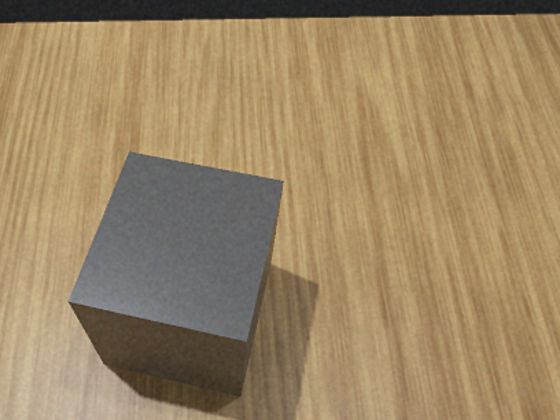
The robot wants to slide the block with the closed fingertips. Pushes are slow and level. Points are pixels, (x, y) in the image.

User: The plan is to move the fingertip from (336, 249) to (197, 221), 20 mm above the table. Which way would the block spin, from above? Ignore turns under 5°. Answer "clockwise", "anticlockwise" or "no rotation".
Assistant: anticlockwise
